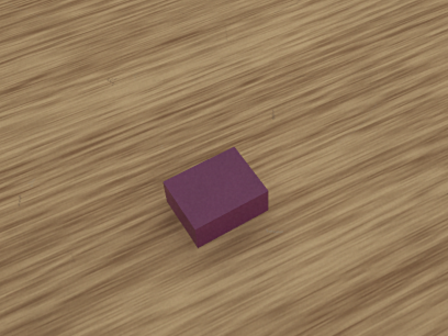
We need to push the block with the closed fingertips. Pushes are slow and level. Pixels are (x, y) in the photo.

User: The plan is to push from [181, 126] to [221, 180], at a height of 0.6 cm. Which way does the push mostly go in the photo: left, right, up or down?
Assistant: down

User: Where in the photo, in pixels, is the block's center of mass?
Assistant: [216, 196]

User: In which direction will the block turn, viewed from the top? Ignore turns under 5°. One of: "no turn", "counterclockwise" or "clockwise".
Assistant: clockwise
